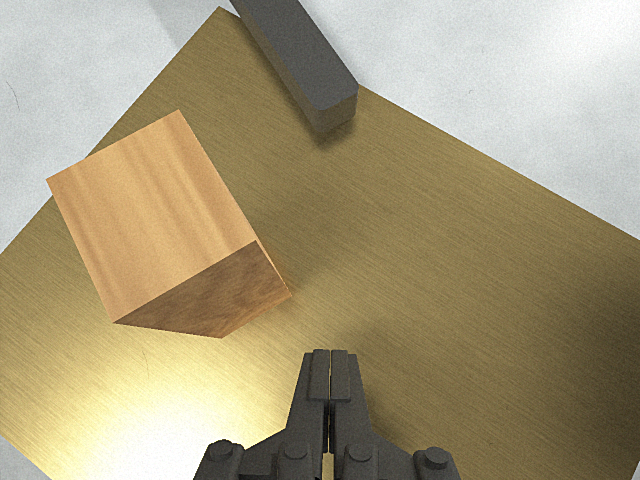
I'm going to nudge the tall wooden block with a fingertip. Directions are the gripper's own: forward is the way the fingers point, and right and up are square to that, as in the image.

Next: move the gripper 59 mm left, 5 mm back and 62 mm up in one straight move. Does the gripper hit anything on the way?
Yes

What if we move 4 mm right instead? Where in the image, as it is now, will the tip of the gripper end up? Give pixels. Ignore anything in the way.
[341, 374]

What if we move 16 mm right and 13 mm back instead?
[386, 399]

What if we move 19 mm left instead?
[269, 371]
